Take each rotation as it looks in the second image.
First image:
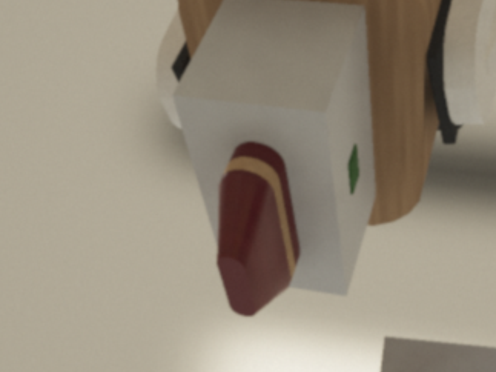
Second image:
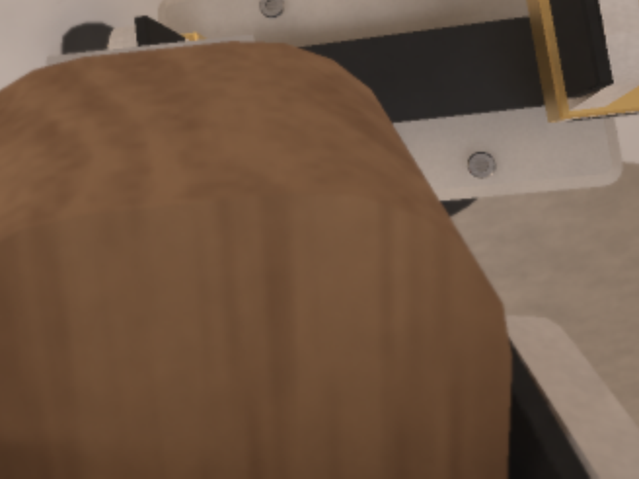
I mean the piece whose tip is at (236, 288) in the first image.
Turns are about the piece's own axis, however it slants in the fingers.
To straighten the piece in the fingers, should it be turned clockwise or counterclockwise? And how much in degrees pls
Clockwise, 10°
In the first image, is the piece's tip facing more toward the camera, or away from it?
Toward
